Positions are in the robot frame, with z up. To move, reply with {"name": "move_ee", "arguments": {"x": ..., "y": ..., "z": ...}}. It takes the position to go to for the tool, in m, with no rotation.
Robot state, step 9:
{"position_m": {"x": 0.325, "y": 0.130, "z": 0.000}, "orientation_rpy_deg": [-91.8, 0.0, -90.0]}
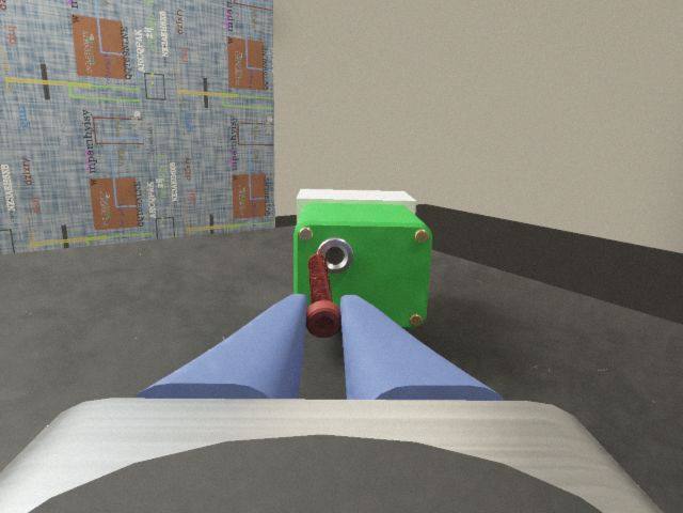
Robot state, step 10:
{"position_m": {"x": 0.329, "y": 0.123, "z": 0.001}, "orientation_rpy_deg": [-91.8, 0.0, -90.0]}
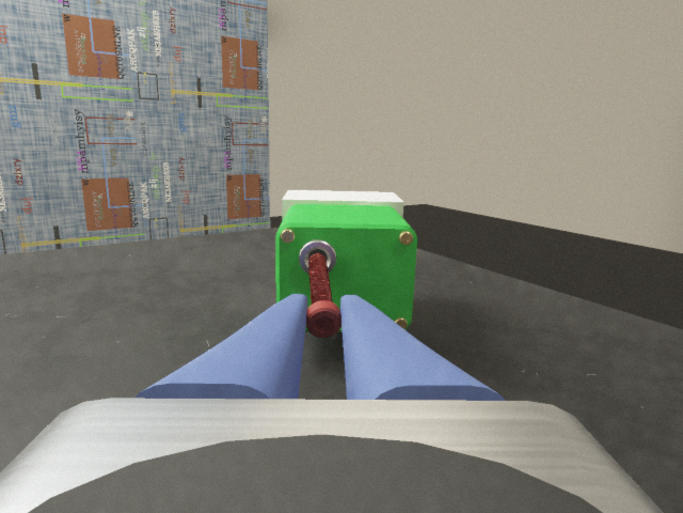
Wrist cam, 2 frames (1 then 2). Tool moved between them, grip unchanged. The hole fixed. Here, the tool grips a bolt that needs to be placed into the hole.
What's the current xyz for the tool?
{"x": 0.329, "y": 0.123, "z": 0.001}
